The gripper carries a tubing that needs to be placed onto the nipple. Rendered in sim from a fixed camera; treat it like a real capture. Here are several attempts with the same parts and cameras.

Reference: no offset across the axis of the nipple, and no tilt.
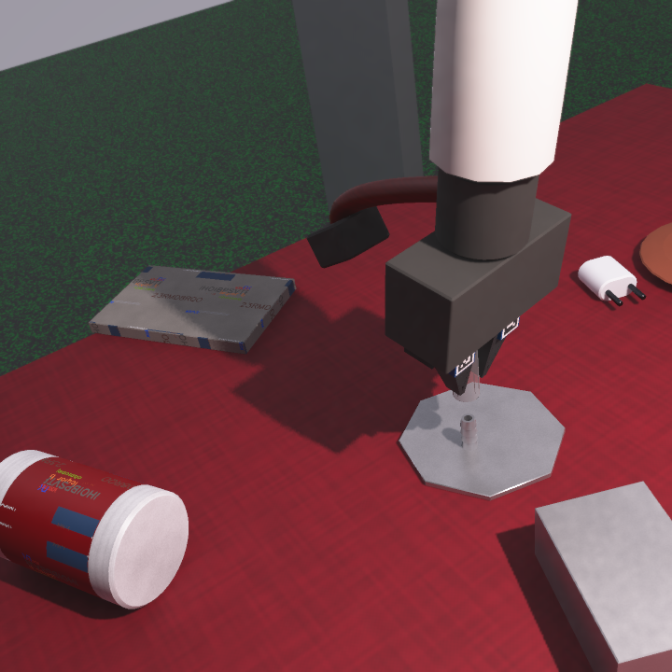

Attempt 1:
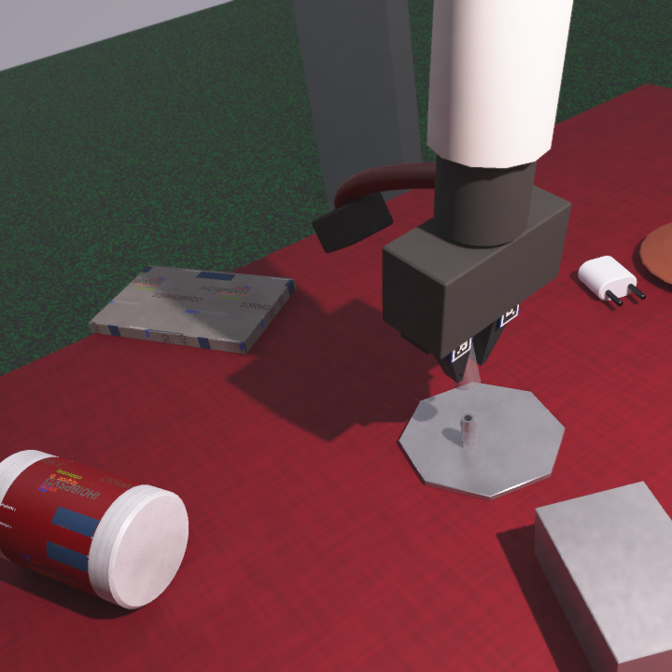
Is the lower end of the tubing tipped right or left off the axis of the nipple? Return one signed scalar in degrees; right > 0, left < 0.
8
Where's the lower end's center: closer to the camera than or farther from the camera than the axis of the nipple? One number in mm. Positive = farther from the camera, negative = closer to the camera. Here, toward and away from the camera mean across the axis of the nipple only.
4
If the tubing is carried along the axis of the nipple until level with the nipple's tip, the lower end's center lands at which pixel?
[469, 413]

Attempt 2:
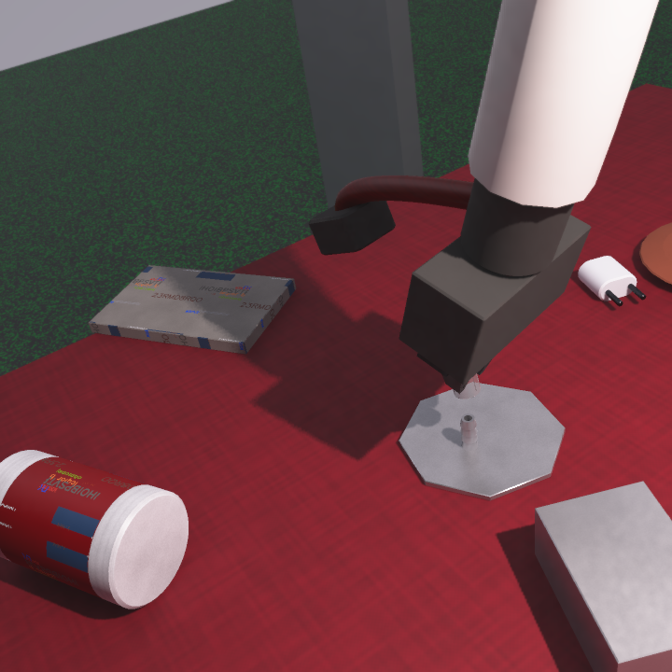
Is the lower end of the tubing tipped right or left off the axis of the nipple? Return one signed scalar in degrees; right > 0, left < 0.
9
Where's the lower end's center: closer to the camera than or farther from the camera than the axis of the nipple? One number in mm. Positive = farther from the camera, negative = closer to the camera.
2
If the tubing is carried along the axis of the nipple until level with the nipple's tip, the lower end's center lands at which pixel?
[469, 416]

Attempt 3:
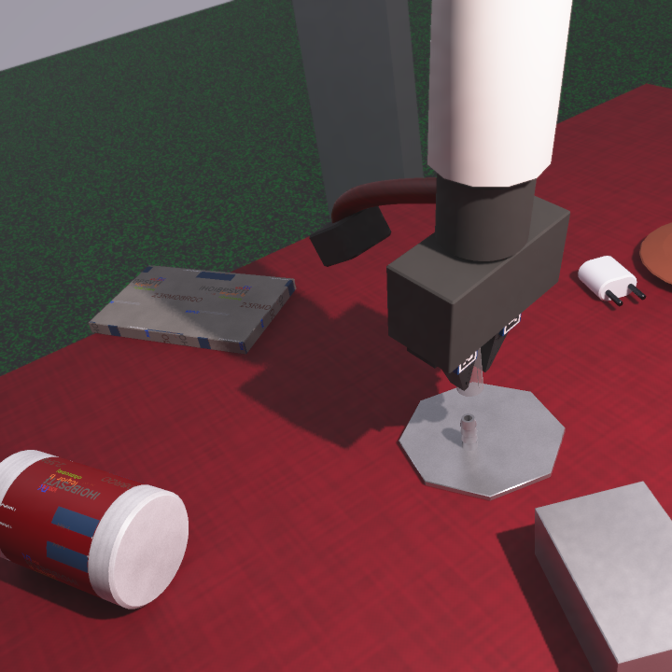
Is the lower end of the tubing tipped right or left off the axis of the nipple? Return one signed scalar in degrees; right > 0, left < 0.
1
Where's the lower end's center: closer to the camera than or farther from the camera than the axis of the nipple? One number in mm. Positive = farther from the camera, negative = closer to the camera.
8
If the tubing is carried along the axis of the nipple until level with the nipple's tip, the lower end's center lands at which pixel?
[471, 409]

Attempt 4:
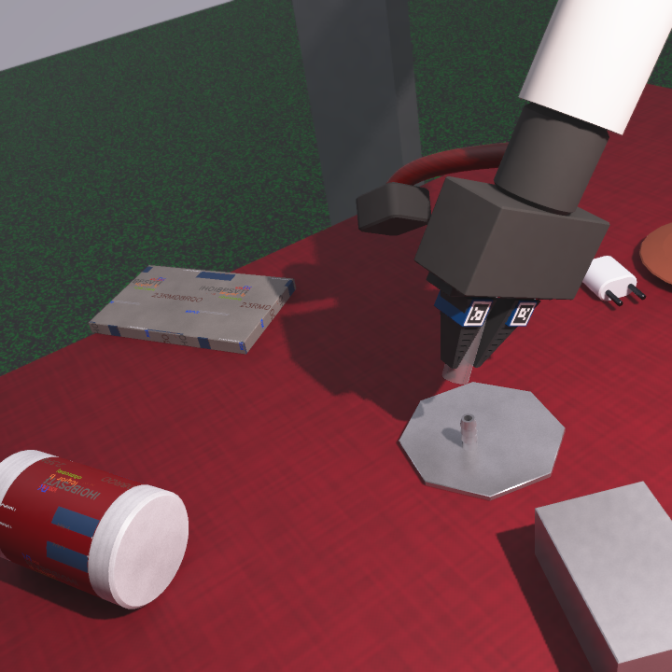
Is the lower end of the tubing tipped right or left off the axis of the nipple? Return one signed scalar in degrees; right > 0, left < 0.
-19
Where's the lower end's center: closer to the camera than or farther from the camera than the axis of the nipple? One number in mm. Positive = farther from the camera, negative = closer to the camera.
3
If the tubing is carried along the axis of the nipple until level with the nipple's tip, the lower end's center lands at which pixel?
[457, 415]

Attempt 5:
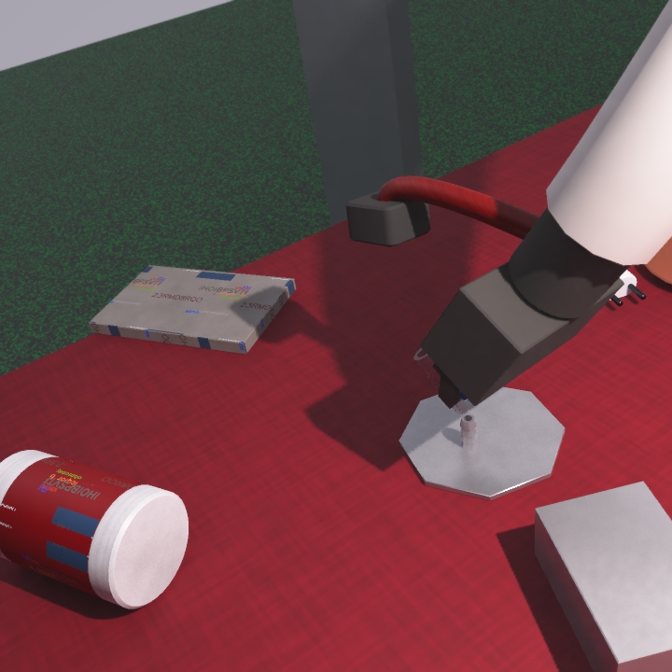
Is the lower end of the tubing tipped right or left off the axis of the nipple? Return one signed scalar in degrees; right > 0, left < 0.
31
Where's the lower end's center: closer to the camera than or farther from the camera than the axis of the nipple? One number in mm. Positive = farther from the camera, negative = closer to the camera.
0
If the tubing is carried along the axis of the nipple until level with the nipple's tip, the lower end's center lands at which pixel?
[468, 418]

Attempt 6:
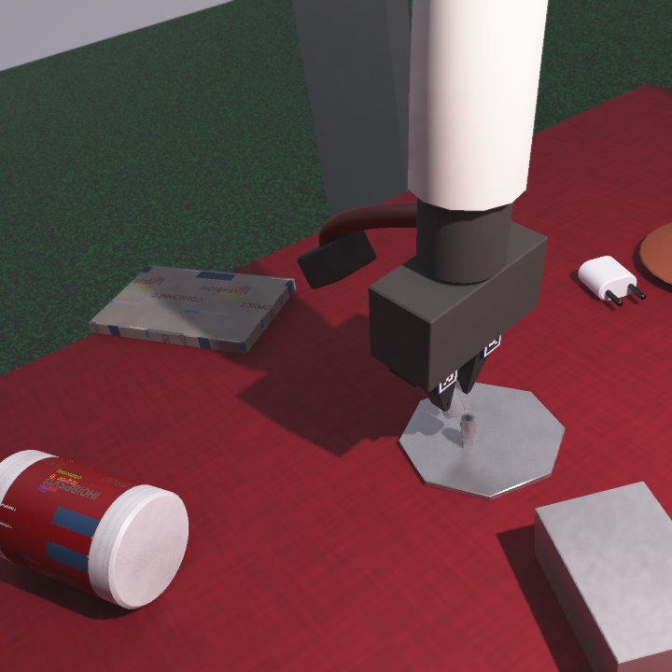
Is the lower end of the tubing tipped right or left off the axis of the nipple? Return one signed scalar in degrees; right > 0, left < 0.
17
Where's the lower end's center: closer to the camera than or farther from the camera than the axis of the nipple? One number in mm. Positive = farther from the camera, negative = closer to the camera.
2
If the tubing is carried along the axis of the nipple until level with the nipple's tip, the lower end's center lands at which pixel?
[457, 416]

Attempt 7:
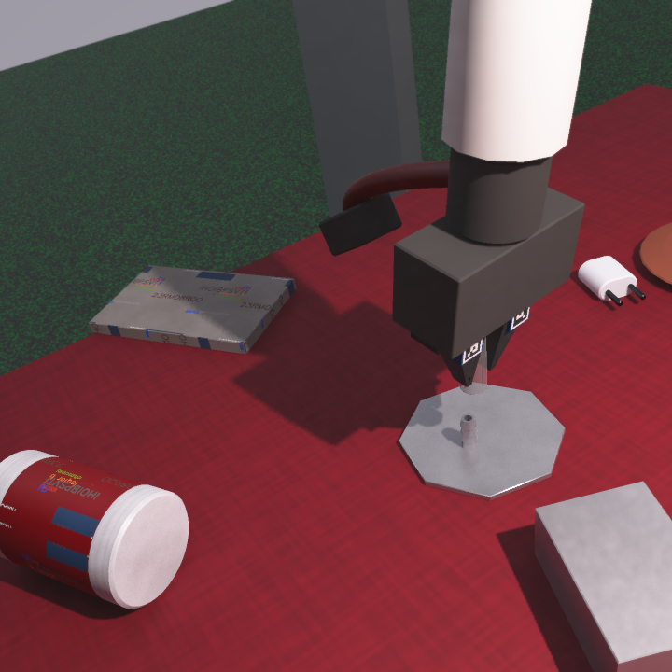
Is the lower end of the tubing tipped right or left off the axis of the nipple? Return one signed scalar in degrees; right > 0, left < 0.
-1
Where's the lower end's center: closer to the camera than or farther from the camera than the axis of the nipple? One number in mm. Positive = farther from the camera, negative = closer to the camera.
-1
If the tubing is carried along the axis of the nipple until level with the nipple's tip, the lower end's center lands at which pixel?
[475, 419]
